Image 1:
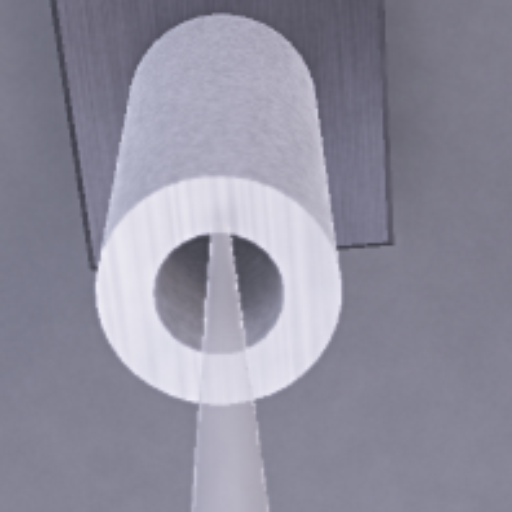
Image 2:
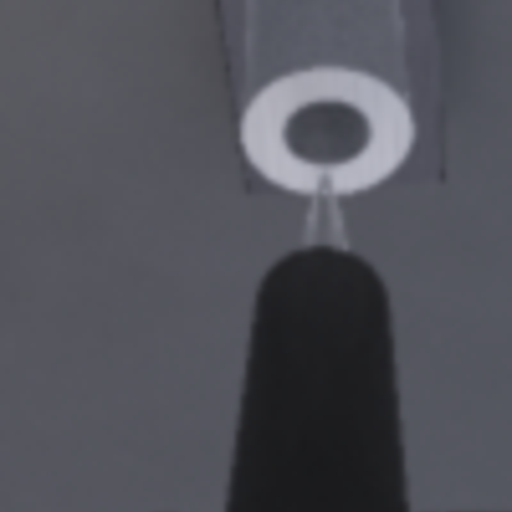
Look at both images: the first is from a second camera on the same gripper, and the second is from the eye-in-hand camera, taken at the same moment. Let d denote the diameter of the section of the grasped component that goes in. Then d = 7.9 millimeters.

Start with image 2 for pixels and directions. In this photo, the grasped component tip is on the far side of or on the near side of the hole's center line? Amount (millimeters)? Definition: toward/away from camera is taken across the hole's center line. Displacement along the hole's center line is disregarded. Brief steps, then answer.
Image 2: leading end at [325, 177], hole at [327, 133]
Image 1: leading end at [220, 226], hole at [218, 294]
Let g be the gap along the axis, d the offset away from image 2's camera, and s the offset to the right in image 2
s ≈ -0.4 mm
In image 2 it looks 5.7 mm out along the axis: 0.68 g + 0.73 d = 5.7
In image 1 it looks -5.9 mm out along the axis: 0.4 g - 0.91 d + 0.05 s = -5.9
Solving: g = 1.0 mm, d = 6.9 mm
Final answer: 6.9 mm to the far side
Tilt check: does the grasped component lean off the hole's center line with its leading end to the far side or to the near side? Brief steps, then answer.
If it were straight, the grasped component would be seen about 45° from end-on
It's seen about 18° from end-on
Its back end leans 45 - 18 = 27° to the near side, so its leading end points to the far side
Final answer: far side
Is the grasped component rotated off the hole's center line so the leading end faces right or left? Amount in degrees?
1 deg right
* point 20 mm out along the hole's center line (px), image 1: [216, 396]
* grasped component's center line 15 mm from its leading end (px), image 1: [225, 363]
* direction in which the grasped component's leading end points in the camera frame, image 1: [-0.04, -0.86, 0.52]
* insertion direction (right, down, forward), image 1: [-0.01, -0.54, 0.84]
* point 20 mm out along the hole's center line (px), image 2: [330, 249]
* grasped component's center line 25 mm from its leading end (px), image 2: [323, 246]
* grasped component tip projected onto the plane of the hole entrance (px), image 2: [325, 171]
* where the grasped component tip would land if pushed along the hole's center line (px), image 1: [220, 222]
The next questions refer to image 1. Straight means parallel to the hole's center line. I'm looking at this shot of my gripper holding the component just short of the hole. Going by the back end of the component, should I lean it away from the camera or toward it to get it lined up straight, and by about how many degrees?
Toward the camera, 26°
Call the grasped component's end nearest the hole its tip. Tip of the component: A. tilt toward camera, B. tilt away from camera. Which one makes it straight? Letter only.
B
